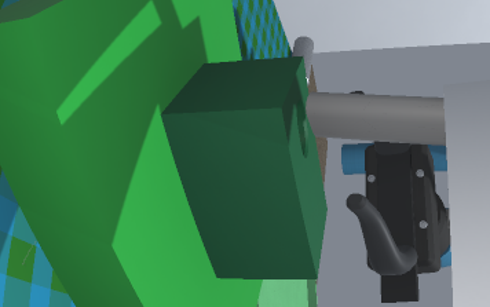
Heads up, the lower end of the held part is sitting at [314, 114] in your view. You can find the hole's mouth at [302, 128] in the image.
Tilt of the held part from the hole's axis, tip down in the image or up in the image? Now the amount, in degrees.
6° up
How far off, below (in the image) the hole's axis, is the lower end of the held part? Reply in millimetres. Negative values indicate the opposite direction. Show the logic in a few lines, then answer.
Tip at [314, 114], hole at [302, 128]
Gap along the axis ≈ 4.7 mm
Pushed straight in, it lands at [301, 115]
Its miss has a component of 13.3 px up in the image
Scale that way ≈ 2.83 px/mm
Offset = 13.3 / 2.83 = 4.7 mm
Answer: -4.7
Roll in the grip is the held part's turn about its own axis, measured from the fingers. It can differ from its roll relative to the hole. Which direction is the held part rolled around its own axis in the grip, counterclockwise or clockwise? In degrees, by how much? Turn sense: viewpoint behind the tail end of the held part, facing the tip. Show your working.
Across its tip, its midline runs from [310, 124] to [319, 104]
Square in the fingers, that would run from [309, 123] to [319, 106]
So it's rolled about 9° counterclockwise
Answer: 9° counterclockwise
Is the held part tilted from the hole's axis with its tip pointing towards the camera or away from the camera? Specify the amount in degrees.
14° away
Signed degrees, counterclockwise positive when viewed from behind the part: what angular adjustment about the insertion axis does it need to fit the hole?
-16
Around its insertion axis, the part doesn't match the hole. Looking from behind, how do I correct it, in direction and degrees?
Clockwise by 16°
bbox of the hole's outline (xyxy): [297, 101, 308, 155]
